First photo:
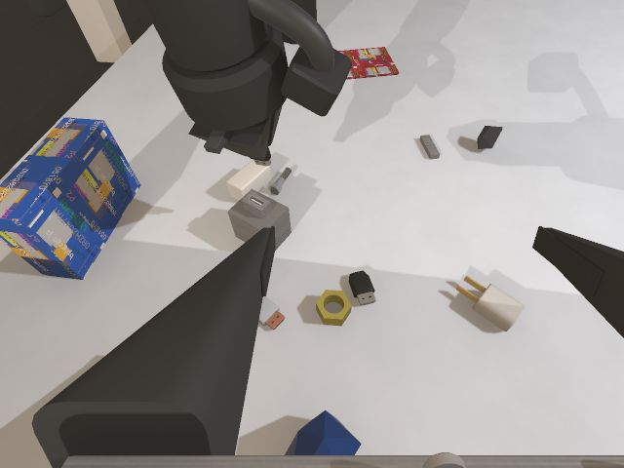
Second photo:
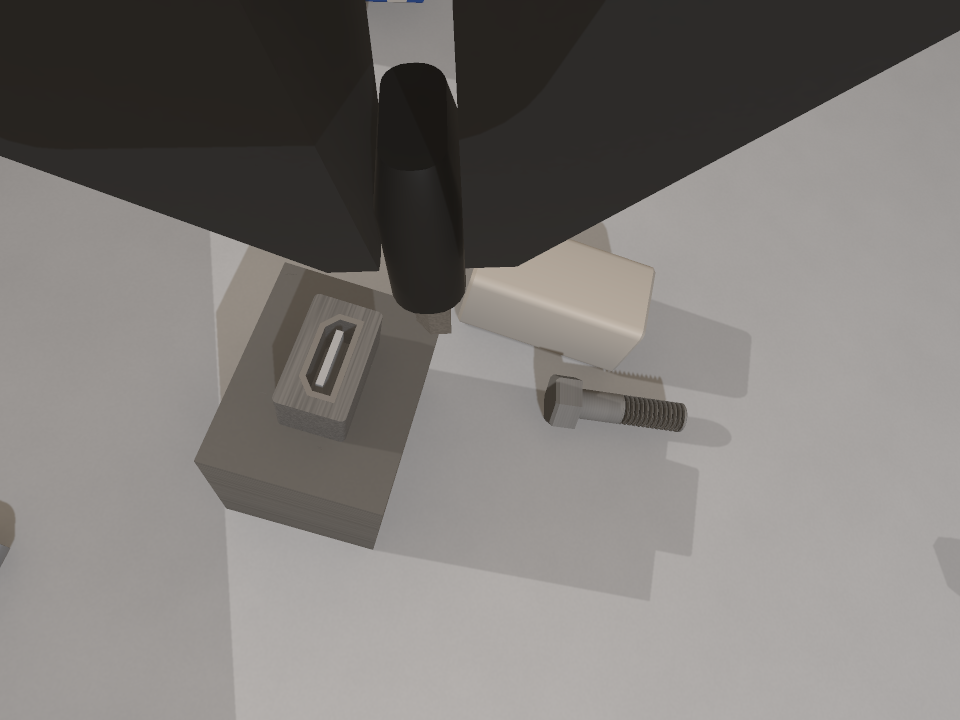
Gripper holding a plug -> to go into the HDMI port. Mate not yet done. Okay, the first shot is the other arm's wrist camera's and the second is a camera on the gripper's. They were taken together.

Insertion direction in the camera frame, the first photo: [0.02, 0.61, 0.80]
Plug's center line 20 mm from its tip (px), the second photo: [421, 188]

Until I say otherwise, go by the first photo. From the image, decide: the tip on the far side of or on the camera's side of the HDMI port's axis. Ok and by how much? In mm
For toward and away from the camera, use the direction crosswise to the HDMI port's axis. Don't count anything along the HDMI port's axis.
9.7 mm to the far side

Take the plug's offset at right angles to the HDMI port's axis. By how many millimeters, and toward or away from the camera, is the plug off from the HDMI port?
9.7 mm away from the camera.
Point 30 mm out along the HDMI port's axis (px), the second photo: [327, 262]
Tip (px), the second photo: [433, 289]
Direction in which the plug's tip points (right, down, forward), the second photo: [0.00, 0.45, 0.89]
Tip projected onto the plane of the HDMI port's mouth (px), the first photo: [267, 191]

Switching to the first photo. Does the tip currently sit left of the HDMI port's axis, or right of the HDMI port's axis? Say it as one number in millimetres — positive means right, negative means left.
+11.6

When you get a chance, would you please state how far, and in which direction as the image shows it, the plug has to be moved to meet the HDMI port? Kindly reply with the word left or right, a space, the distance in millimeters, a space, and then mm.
left 11.6 mm

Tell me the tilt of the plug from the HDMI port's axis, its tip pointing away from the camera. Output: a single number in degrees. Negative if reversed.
+8

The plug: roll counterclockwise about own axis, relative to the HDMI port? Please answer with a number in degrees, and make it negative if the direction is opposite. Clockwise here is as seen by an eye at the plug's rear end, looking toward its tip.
+16
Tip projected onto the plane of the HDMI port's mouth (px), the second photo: [410, 383]

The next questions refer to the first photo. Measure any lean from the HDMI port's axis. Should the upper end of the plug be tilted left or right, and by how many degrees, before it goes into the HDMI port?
Right, 7 degrees
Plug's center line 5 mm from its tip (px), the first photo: [261, 159]
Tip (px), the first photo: [262, 163]
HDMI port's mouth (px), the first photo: [256, 201]
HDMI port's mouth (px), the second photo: [329, 355]

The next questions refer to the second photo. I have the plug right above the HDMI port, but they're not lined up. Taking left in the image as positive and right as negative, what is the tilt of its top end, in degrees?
11°

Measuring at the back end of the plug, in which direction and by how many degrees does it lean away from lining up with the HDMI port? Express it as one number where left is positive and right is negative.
+11°
